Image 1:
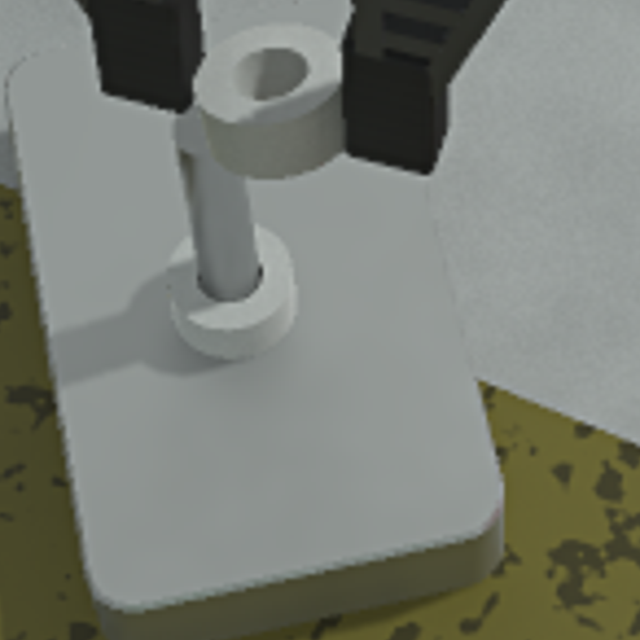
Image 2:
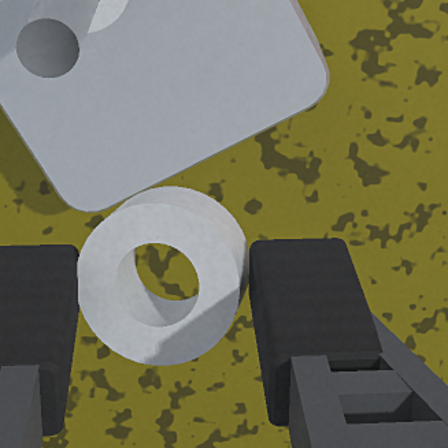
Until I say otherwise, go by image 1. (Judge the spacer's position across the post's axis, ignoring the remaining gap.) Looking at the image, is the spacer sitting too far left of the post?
No

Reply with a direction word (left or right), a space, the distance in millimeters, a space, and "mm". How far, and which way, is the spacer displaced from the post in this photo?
right 9.2 mm

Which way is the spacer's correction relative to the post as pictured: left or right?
Left

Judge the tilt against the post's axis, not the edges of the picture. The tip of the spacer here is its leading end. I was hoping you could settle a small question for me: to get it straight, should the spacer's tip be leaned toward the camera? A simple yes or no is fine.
No

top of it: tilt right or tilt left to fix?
right

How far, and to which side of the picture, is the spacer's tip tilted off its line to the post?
4° to the right

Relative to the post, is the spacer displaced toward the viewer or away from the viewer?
Toward the viewer

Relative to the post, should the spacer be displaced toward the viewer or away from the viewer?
Away from the viewer
